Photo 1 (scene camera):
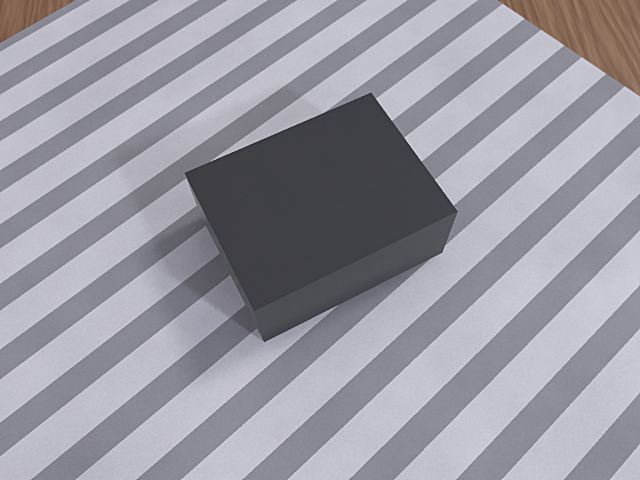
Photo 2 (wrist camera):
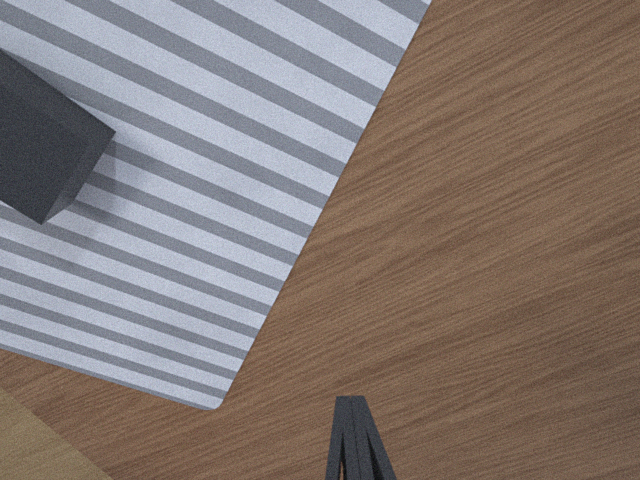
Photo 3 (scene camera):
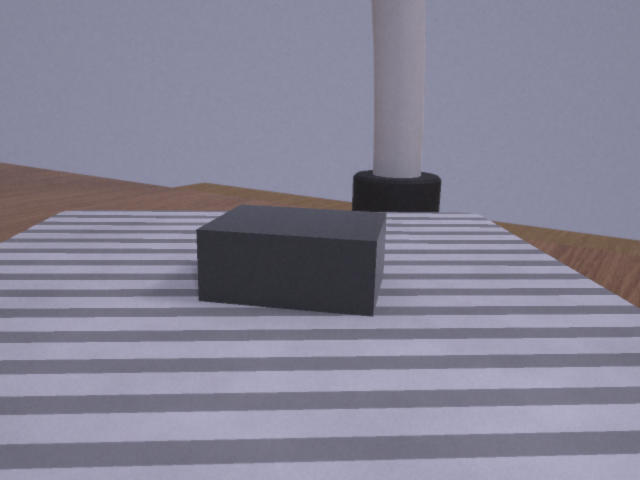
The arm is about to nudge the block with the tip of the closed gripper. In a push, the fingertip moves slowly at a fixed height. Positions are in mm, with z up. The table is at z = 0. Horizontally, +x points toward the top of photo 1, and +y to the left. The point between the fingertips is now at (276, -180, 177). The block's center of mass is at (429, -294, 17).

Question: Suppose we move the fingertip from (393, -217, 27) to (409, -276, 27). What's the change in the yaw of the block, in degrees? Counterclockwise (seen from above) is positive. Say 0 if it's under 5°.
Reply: 11
